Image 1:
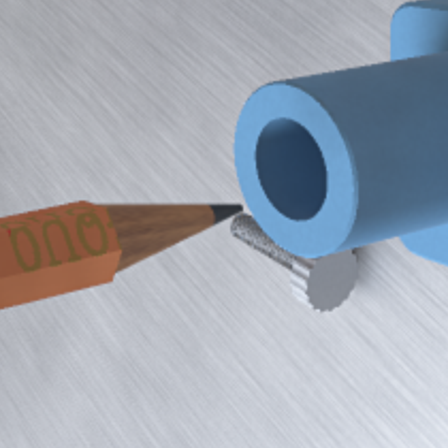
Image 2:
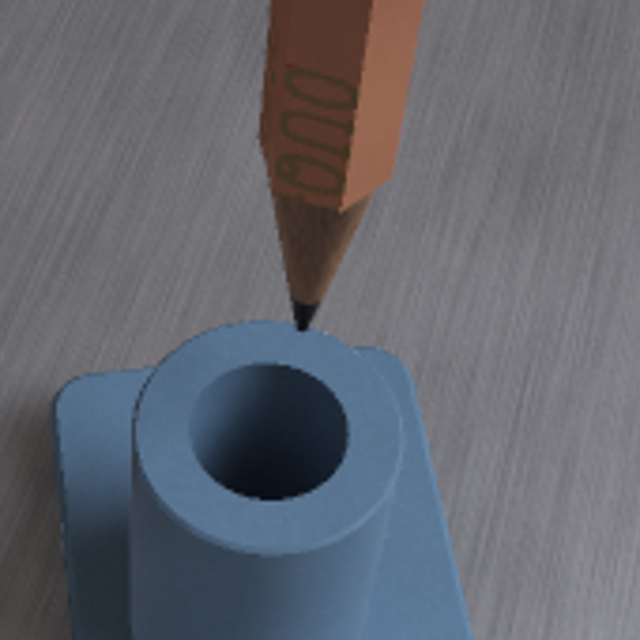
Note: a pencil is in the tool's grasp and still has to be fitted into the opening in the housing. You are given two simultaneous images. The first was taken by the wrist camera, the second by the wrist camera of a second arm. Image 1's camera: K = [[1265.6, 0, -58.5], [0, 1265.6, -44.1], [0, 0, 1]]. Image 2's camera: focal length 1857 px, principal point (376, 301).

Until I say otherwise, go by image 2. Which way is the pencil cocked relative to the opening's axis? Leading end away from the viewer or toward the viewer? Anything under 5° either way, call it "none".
none
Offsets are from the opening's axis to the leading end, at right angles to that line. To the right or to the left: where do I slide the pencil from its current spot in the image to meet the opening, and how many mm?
To the left, 1.6 mm
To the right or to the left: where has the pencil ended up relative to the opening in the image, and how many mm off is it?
To the right, 1.6 mm
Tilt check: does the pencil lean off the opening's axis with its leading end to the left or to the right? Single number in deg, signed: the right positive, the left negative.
0
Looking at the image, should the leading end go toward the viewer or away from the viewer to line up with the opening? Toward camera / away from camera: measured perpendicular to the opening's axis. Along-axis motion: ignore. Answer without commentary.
Toward
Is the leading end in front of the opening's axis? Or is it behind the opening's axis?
Behind
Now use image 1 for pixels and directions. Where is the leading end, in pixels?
(240, 207)
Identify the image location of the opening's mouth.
(290, 169)
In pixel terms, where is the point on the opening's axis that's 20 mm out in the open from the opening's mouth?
(167, 195)
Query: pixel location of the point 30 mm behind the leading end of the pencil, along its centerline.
(37, 254)
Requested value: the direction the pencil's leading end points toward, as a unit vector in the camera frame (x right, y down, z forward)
[0.89, -0.09, 0.45]
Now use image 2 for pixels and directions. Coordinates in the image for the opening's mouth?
(269, 430)
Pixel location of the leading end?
(302, 327)
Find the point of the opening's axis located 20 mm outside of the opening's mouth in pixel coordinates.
(285, 294)
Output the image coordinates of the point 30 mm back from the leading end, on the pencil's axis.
(335, 80)
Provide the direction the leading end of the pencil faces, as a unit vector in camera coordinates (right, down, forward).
[-0.11, 0.58, 0.81]
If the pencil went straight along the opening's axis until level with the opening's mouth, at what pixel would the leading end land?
(292, 398)
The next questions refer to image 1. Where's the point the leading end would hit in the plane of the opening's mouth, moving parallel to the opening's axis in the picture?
(306, 192)
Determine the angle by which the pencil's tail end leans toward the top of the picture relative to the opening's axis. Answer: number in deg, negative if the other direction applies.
0
